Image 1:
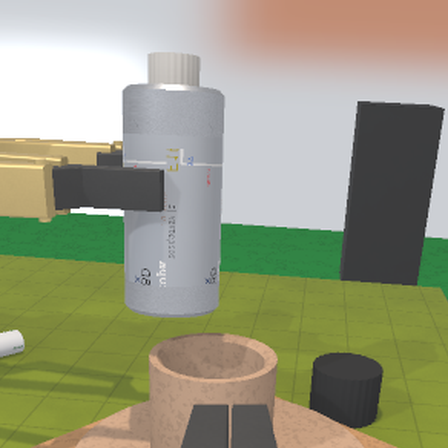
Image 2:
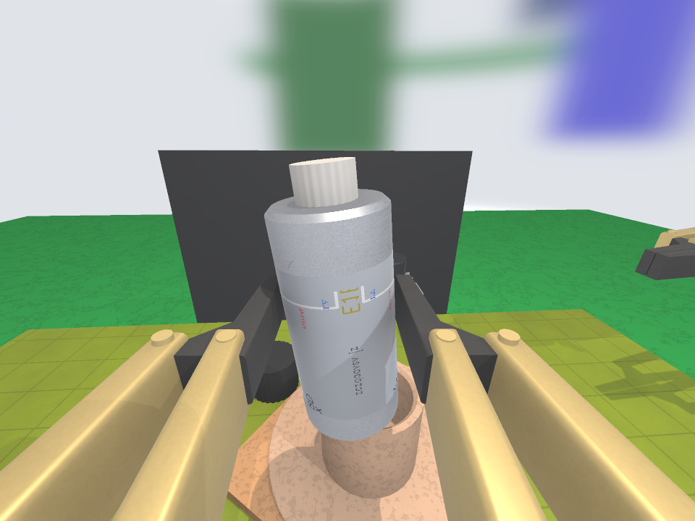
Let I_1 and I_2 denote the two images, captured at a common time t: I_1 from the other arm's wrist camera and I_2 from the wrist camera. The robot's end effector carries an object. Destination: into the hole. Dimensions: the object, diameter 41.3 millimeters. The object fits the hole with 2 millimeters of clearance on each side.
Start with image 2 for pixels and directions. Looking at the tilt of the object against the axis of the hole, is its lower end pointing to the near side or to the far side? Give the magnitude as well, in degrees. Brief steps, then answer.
Lower end at [352, 399]
50 mm back along its center line: [340, 305]
If it were straight, that would be at [353, 303]
The difference has a component of 2.0 px to the near side
At about 1.33 px/mm, that's 2.0 / 1.33 = 1.5 mm
Its rear end leans asin(1.5 / 50) = 2° that way, so its lower end points to the far side
Answer: 2° to the far side
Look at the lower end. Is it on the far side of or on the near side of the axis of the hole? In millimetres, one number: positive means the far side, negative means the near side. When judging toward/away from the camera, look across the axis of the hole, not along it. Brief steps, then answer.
Image 2: lower end at [352, 399], hole at [371, 388]
Image 1: lower end at [172, 308], hole at [213, 355]
Let g be the gap along the axis, d the offset away from image 2's camera, and s the offset to the right in image 2
s ≈ -9.3 mm
In image 2 it looks -5.4 mm out along the axis: 0.7 g + 0.71 d + 0.03 s = -5.4
In image 1 it looks 20.7 mm out along the axis: 0.92 g - 0.11 d - 0.37 s = 20.7
Solving: g = 16.0 mm, d = -23.0 mm
Answer: -23.0
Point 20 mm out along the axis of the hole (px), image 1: [214, 312]
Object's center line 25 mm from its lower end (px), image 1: [172, 251]
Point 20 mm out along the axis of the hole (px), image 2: [372, 359]
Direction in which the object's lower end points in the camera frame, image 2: [0.10, 0.91, 0.40]
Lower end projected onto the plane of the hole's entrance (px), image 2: [351, 424]
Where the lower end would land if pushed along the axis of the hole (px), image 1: [172, 341]
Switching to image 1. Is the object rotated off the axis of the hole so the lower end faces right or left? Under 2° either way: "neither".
neither
